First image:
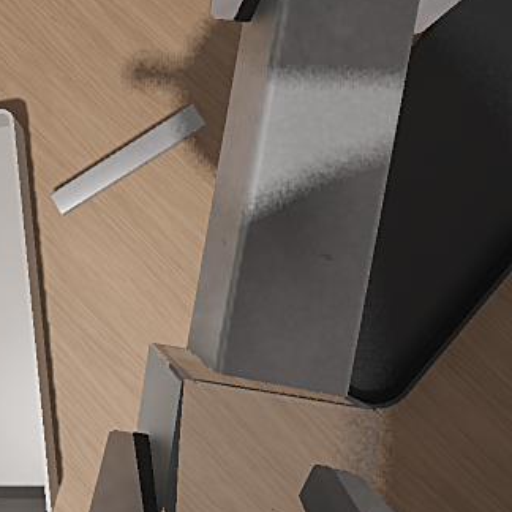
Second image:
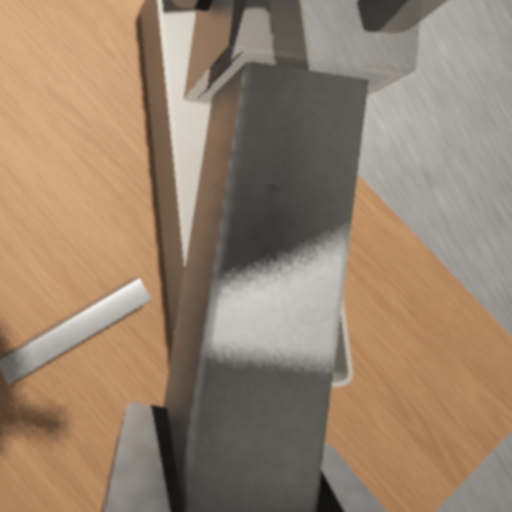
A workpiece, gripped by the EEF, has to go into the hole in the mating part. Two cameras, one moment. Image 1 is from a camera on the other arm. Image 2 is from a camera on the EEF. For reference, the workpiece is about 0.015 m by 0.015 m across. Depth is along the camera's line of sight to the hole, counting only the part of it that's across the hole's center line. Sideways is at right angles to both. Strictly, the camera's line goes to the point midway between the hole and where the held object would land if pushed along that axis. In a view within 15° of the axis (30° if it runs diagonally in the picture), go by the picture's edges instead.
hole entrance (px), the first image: (246, 371)
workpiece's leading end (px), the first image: (257, 369)
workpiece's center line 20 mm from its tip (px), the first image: (285, 215)
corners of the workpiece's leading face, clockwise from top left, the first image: (184, 346), (292, 365), (351, 398), (215, 373)
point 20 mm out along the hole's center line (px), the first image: (269, 222)
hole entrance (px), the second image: (280, 89)
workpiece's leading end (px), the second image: (282, 90)
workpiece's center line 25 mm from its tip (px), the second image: (256, 269)
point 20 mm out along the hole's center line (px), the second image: (264, 228)
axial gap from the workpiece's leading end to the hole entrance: 1 mm
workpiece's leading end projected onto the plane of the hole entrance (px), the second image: (283, 83)
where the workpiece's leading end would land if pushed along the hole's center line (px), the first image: (256, 376)

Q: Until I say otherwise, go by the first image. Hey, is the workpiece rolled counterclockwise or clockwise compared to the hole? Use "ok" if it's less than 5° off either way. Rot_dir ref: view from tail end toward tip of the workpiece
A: ok

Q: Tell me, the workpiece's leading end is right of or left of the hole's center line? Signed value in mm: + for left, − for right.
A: -1

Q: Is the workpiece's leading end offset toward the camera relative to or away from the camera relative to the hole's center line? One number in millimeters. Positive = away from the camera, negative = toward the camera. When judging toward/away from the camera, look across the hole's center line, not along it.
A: -2

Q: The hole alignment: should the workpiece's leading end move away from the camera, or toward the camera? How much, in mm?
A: 2 mm away

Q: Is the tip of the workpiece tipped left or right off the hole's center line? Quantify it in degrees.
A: 1° left

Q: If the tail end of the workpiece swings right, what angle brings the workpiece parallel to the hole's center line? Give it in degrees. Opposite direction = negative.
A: -1

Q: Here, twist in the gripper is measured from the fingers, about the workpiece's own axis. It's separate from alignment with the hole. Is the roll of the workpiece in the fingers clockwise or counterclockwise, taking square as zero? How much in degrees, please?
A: 0°
